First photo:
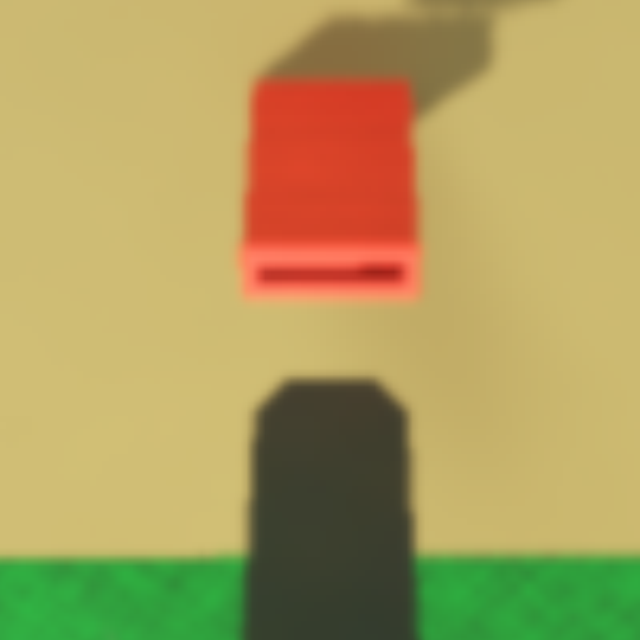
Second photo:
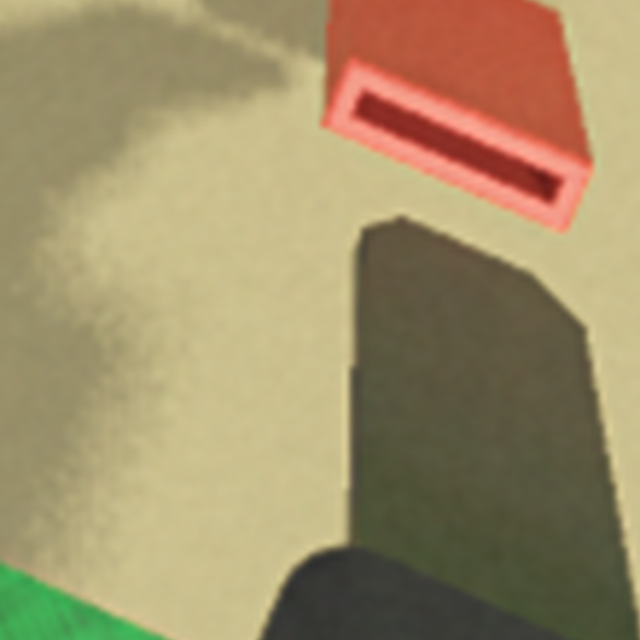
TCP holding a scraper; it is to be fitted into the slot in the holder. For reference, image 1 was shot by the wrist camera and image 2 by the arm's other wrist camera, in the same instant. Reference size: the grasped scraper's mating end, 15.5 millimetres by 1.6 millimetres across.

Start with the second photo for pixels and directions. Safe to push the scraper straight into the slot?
Yes. It's lined up and straight, so slide it straight in.
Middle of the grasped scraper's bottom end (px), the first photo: [330, 381]
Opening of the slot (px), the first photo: [330, 275]
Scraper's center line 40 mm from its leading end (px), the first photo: [330, 594]
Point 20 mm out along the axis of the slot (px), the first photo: [330, 360]
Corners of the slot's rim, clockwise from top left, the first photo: [255, 264], [406, 263], [405, 286], [256, 286]
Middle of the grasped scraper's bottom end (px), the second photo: [466, 248]
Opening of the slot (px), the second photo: [457, 147]
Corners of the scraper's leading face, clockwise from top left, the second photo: [403, 214], [533, 272], [528, 283], [398, 225]
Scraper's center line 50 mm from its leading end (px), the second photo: [490, 543]
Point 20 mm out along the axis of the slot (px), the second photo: [464, 228]
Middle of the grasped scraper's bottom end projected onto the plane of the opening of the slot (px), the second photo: [457, 147]
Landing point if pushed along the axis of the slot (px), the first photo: [330, 275]
